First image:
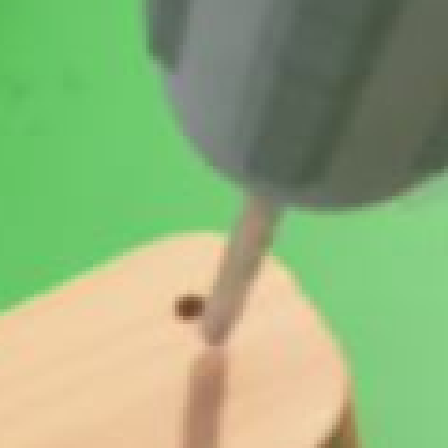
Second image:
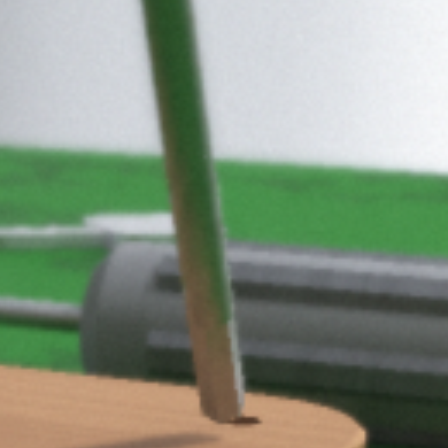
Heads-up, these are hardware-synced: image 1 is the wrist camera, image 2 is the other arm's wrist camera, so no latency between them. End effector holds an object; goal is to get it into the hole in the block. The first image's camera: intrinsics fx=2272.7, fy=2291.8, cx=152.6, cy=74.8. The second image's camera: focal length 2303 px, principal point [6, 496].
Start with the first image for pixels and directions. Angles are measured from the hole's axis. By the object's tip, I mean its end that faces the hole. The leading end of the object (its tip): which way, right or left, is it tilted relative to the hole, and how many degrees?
Left, 7°
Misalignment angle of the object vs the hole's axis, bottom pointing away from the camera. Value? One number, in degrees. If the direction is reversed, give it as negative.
30
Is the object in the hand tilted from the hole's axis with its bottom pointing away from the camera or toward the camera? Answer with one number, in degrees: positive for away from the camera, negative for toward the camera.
30
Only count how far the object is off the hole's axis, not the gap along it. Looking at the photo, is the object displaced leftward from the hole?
No
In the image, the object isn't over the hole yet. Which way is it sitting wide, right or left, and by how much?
Right, 1.7 mm
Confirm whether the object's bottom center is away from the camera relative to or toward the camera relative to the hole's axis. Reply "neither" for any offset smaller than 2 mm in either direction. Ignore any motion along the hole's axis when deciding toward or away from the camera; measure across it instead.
Toward
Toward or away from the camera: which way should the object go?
Away from the camera
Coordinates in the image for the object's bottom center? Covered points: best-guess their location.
[215, 331]
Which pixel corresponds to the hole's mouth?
[190, 307]
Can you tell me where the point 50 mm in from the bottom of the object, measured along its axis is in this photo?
[266, 196]
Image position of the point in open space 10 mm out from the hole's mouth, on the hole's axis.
[172, 241]
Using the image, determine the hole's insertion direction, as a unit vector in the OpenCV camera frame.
[0.19, 0.71, 0.68]
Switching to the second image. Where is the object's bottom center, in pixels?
[223, 410]
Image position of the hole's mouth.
[239, 420]
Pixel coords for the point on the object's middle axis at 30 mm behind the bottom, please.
[180, 95]
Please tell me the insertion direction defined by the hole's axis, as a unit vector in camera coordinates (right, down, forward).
[-0.03, 0.96, 0.26]
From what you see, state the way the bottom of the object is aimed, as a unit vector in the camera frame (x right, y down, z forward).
[0.17, 0.70, 0.69]
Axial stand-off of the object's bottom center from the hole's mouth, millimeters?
2.1 mm
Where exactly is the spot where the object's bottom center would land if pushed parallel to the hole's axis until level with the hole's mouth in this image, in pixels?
[222, 436]
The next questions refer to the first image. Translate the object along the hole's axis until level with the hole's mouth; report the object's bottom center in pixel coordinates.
[218, 344]
